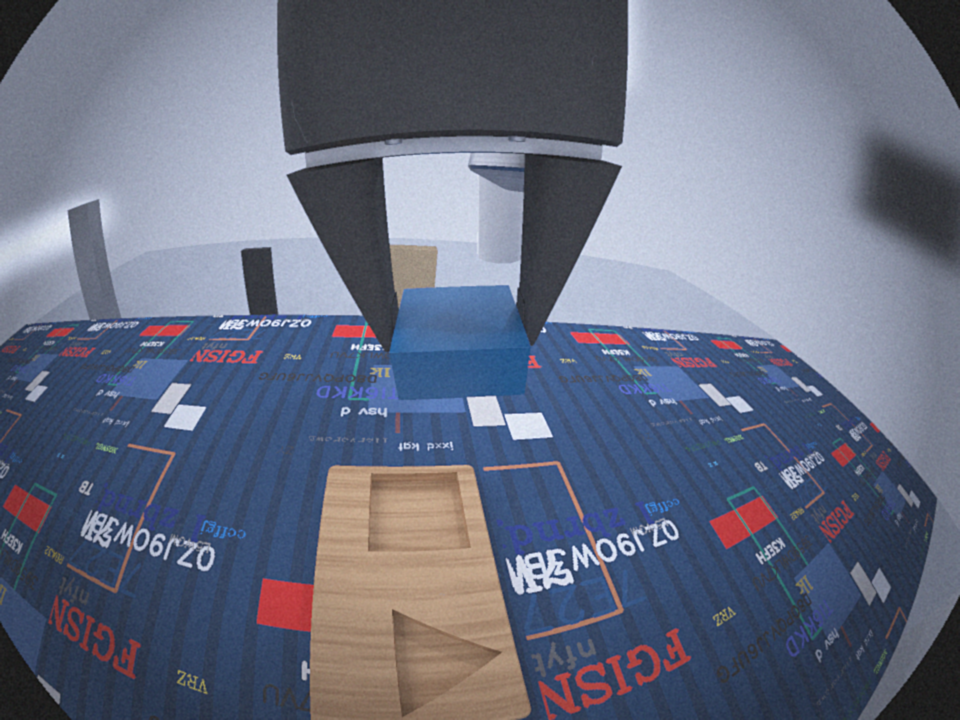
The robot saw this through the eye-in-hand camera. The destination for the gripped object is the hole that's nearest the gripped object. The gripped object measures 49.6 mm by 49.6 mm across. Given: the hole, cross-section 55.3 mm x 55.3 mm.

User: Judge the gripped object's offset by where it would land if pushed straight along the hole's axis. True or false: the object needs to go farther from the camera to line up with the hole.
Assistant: False
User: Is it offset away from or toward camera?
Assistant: Away
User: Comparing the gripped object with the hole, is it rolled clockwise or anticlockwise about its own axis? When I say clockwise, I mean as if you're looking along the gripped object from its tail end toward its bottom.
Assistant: Clockwise
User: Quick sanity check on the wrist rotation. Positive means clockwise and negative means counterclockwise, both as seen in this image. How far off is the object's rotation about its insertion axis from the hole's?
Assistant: 5°
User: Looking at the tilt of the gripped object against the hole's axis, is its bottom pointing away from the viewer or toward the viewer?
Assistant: Away
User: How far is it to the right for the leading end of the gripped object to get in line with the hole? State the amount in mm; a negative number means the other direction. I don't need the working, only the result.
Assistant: -16.5
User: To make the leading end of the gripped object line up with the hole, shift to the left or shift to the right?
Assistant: Left
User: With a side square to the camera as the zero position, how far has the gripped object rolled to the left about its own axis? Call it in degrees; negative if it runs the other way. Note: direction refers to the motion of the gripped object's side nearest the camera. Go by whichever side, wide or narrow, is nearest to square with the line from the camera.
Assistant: -1
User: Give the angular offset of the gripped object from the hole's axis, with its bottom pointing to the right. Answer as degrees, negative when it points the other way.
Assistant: 7
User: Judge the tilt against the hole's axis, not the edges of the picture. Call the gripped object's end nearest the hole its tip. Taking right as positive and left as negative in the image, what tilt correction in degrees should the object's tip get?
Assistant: -7°
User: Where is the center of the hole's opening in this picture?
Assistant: (416, 509)
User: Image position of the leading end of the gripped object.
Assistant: (459, 358)
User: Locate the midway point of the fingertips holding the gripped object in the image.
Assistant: (458, 341)
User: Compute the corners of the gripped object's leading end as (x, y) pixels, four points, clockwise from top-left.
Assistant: (408, 330), (506, 326), (524, 394), (398, 400)
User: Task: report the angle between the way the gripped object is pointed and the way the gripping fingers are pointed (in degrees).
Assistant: 0
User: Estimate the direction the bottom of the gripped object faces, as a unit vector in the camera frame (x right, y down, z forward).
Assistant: [0.00, 0.79, 0.61]
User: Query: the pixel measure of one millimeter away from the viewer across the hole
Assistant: 1.4
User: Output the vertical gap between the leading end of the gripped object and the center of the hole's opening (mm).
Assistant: 93.2
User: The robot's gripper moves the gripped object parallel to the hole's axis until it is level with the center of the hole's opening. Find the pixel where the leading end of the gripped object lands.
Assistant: (445, 486)
